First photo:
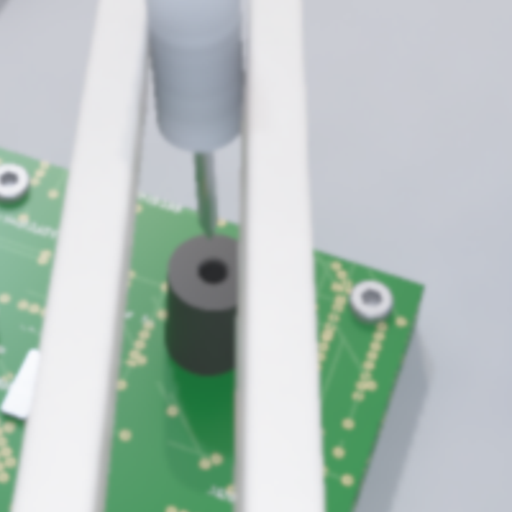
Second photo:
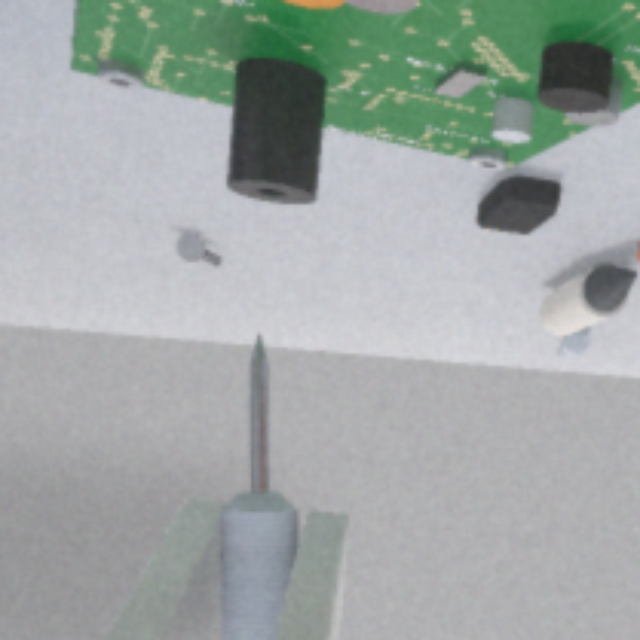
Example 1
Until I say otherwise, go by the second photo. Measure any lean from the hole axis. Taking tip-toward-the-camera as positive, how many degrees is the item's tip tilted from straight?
-2 degrees

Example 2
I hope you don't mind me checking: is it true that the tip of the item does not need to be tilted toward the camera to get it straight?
No

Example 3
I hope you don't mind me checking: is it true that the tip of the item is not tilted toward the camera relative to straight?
Yes

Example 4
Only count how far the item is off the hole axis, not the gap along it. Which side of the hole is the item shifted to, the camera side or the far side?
The camera side, 8 mm.

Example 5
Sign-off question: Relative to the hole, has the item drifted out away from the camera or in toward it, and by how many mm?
In toward the camera, 8 mm

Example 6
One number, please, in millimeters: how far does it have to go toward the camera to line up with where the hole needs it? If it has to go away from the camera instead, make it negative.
-8 mm

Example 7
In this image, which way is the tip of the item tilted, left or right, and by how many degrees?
Left, 5 degrees

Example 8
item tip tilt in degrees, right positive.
-5

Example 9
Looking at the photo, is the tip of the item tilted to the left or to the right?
To the left.
